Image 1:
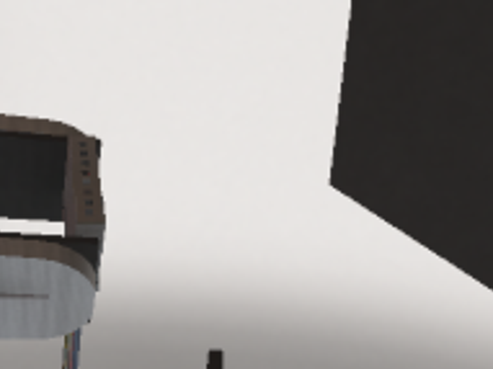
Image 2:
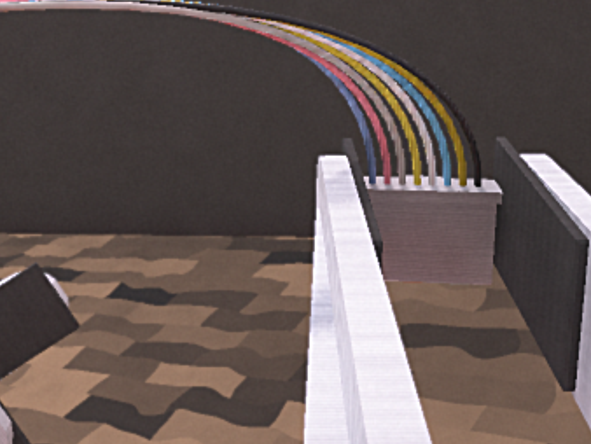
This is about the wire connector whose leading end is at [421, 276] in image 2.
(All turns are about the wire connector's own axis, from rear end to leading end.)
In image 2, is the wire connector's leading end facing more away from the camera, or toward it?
Away

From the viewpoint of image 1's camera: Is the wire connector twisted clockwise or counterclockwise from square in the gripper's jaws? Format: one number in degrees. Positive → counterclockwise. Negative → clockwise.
5
